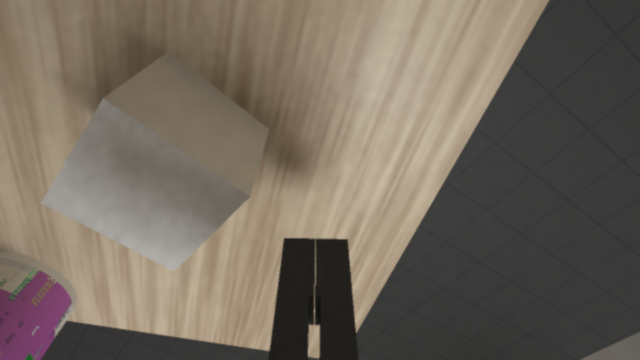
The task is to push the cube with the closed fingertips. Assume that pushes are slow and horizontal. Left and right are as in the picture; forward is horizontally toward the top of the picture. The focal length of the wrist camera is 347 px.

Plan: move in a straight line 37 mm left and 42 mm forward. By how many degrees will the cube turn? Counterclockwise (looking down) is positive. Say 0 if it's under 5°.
42

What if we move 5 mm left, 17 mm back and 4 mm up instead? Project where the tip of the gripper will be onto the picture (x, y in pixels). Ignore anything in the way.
(303, 289)

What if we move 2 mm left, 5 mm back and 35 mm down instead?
(311, 207)
